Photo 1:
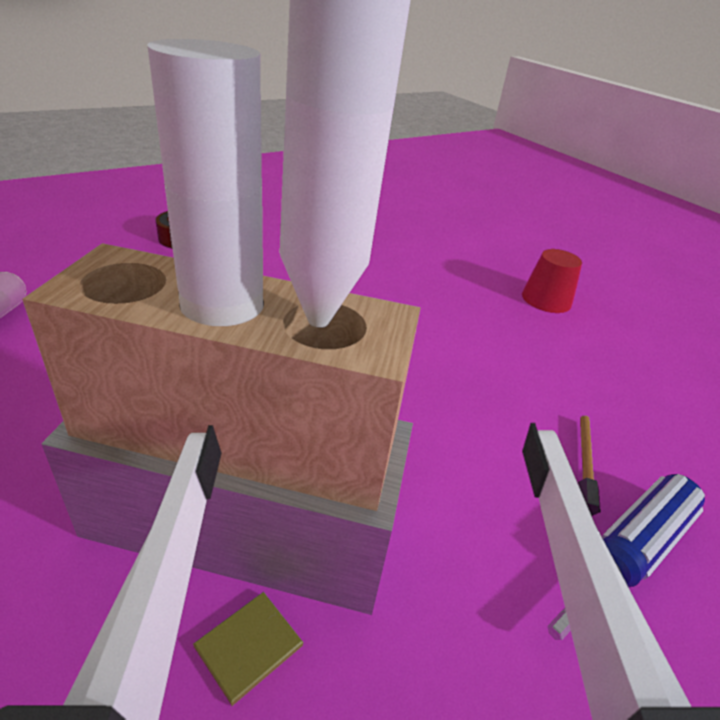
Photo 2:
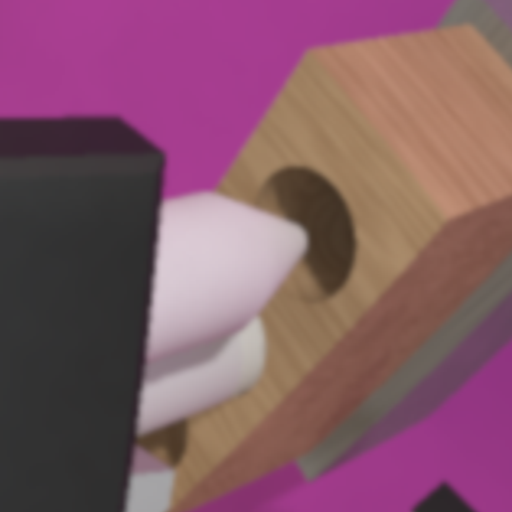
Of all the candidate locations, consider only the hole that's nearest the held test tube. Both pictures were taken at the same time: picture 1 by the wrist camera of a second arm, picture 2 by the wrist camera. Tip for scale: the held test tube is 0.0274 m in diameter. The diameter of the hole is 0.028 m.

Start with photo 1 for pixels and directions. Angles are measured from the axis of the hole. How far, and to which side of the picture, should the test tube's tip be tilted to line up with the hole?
2° to the right

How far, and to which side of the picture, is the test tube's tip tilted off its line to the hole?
2° to the left

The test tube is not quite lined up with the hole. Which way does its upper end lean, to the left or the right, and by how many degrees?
To the right, 2°

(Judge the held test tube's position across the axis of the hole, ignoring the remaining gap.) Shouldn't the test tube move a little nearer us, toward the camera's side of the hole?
Yes

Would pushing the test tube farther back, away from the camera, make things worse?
Yes

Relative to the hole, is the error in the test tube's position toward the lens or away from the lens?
Away from the lens

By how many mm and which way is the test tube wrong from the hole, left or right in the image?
2.3 mm left

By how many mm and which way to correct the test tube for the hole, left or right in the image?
2.3 mm right
